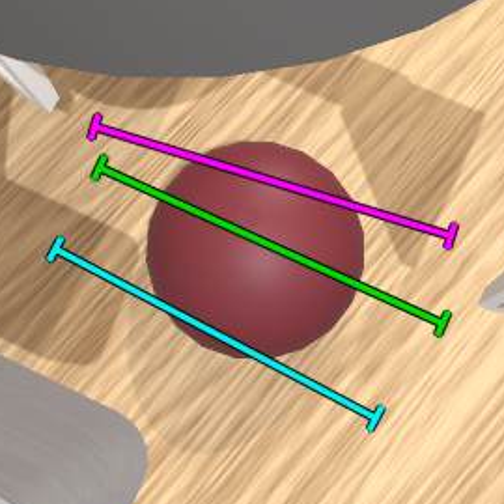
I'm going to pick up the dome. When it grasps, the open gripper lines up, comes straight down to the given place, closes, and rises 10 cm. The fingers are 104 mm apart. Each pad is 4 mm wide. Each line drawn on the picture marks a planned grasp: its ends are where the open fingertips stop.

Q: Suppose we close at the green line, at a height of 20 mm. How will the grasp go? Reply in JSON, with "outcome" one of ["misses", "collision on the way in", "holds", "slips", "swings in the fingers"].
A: {"outcome": "slips"}
